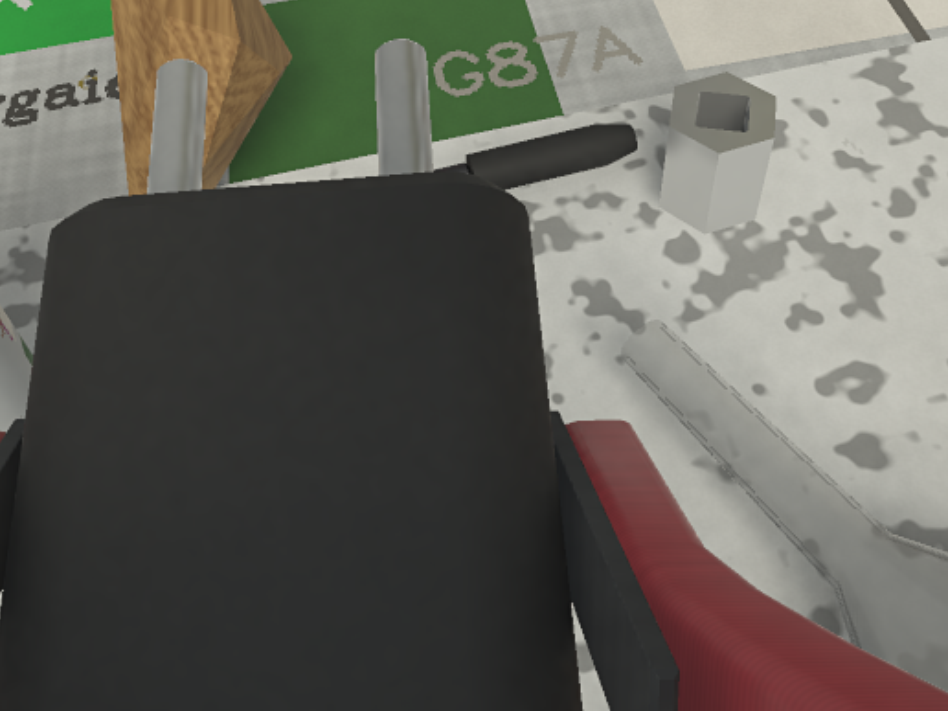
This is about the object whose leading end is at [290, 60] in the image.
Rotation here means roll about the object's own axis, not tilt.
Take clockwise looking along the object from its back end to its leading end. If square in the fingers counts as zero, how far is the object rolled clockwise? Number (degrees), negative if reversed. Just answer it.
-8

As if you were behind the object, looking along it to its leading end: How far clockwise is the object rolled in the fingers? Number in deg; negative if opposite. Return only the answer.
-8

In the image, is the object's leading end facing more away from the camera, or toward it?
Away

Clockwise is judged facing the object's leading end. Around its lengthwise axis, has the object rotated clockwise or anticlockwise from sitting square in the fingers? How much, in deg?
Clockwise, 8°
